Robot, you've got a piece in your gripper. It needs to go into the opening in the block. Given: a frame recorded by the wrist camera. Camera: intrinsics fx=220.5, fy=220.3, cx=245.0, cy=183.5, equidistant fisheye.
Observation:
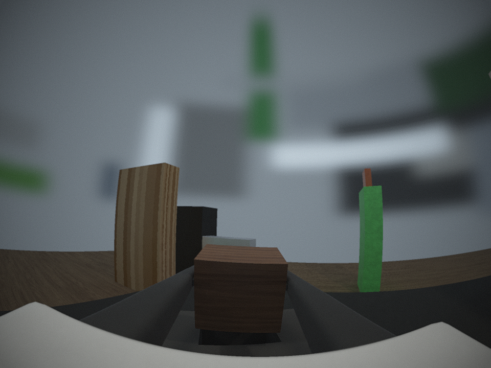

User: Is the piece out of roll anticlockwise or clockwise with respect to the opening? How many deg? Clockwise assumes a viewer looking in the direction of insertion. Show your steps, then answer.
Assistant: Across its leading end, its midline runs from (200, 313) to (276, 316)
Matched to the opening, that would run from (200, 315) to (275, 314)
So it's rolled about 7° clockwise
Answer: 7° clockwise

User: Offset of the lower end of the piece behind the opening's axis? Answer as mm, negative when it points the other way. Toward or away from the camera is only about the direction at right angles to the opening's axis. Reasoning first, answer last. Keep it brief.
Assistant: Leading end at (238, 316), opening at (237, 330)
Gap along the axis ≈ 13.5 mm
Pushed straight in, it lands at (238, 331)
Its miss has a component of 1.0 px toward the viewer
Scale that way ≈ 0.59 px/mm
Offset = 1.0 / 0.59 = 1.7 mm
Answer: -1.7

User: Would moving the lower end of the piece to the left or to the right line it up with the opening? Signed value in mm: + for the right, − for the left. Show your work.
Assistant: Leading end at (238, 316), opening at (237, 330)
Gap along the axis ≈ 13.5 mm
Pushed straight in, it lands at (238, 331)
Its miss has a component of 0.7 px to the right
Scale that way ≈ 1.34 px/mm
Offset = 0.7 / 1.34 = 0.5 mm
Answer: -0.5

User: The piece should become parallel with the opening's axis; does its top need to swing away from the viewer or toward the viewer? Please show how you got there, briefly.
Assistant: If it were straight, the piece would be seen about 66° from end-on
It's seen about 59° from end-on
Its top leans 66 - 59 = 7° toward the viewer, so its leading end points away from the viewer
Answer: Away

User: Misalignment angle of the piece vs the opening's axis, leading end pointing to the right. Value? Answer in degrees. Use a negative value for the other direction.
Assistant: -1
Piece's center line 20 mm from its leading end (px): (239, 292)
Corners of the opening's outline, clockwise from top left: (201, 318), (267, 317), (281, 341), (198, 344)
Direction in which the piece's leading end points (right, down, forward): [-0.05, 1.00, -0.06]
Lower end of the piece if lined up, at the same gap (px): (237, 315)
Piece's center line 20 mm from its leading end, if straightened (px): (238, 291)
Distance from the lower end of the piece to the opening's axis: 1.9 mm
